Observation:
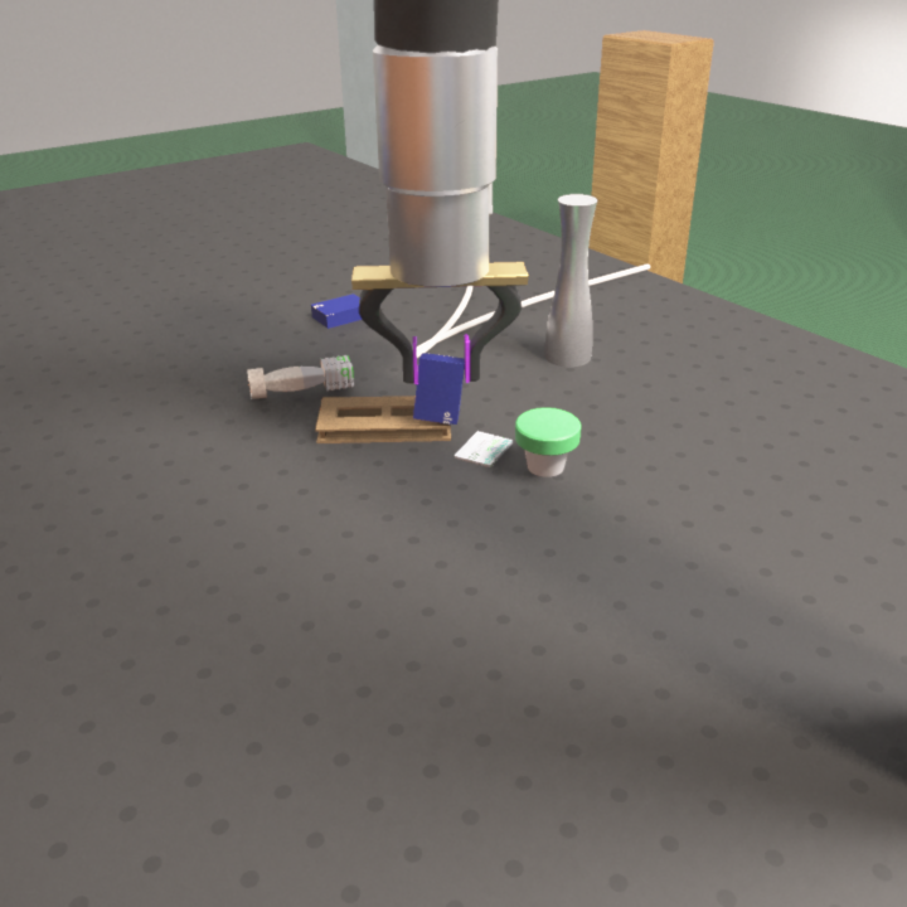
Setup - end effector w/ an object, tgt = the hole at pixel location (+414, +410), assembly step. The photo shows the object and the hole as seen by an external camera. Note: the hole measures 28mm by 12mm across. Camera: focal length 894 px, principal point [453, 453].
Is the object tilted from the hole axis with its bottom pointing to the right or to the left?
left
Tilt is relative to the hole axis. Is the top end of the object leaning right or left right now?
Right
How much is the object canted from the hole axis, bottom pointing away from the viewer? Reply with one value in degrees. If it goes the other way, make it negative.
-7
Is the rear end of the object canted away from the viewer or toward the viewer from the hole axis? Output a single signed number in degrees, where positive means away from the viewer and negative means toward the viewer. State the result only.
7
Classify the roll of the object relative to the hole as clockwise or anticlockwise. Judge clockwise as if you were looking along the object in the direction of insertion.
clockwise
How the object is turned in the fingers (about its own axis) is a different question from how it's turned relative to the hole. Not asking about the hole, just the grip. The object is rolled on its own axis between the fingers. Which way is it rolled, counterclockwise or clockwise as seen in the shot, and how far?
Clockwise, 8°
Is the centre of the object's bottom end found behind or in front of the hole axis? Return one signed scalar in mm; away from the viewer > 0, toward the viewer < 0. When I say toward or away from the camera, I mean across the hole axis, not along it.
-15.4
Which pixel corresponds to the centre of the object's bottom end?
[436, 418]
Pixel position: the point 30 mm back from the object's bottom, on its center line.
[441, 373]
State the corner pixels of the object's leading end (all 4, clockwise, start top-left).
[415, 412], [458, 418], [457, 424], [413, 418]
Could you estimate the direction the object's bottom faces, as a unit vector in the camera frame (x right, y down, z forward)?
[-0.11, 0.91, 0.41]
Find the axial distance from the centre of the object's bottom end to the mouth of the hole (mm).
2.4 mm
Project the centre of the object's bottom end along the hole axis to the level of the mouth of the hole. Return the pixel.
[436, 421]
